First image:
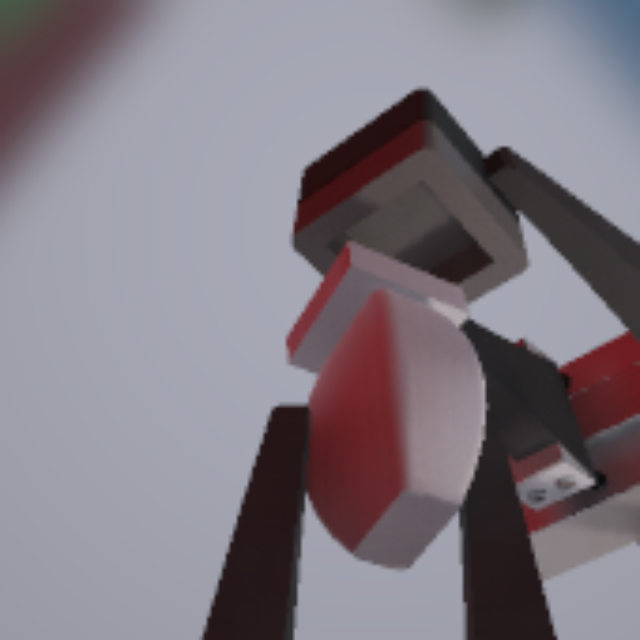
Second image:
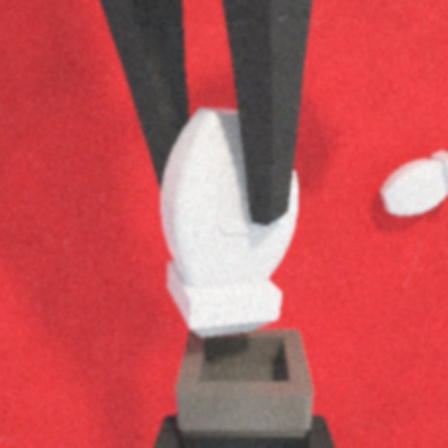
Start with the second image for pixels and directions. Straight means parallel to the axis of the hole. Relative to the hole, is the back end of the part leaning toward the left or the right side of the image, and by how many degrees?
Toward the right side, 6 degrees
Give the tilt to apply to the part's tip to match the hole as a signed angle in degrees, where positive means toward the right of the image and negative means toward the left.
+6°
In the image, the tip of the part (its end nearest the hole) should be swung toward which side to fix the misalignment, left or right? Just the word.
right
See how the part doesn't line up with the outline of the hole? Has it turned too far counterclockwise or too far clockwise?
counterclockwise
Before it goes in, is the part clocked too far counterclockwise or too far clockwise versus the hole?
counterclockwise
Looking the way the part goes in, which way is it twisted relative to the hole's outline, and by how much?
Counterclockwise, 22°
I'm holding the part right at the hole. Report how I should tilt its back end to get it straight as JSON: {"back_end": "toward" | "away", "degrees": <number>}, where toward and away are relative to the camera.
{"back_end": "away", "degrees": 3}
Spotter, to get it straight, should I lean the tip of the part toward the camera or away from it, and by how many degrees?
Toward the camera, 3°
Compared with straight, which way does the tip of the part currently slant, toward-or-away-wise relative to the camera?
Away from the camera
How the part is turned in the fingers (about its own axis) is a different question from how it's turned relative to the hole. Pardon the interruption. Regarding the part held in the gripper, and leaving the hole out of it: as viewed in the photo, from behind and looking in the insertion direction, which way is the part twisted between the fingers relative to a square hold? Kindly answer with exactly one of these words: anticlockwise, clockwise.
clockwise
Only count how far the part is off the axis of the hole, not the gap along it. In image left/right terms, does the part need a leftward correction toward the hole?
No
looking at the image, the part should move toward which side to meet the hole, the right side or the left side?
the right side
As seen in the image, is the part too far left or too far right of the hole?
Too far left
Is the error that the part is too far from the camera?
Yes
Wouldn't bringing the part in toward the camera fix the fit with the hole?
Yes
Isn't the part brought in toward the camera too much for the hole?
No
